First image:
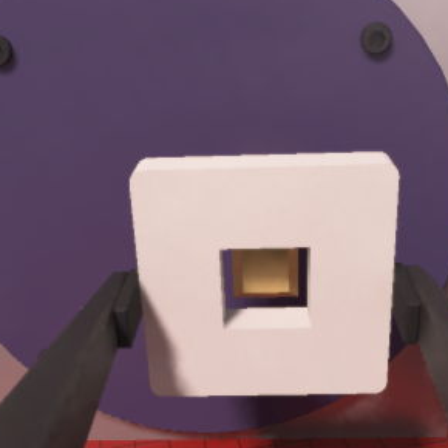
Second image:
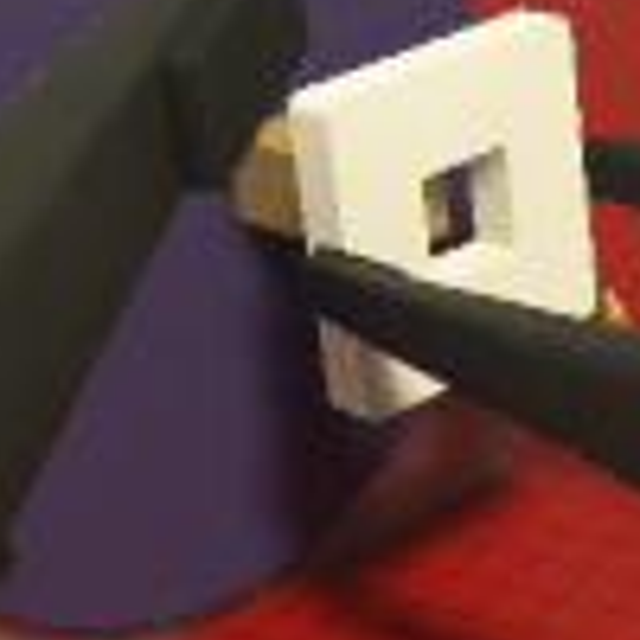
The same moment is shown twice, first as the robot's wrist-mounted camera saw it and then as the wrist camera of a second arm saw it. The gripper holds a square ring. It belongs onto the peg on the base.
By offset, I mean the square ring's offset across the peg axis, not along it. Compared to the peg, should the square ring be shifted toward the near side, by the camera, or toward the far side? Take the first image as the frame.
Toward the far side, 1 mm.
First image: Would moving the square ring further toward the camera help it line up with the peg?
No
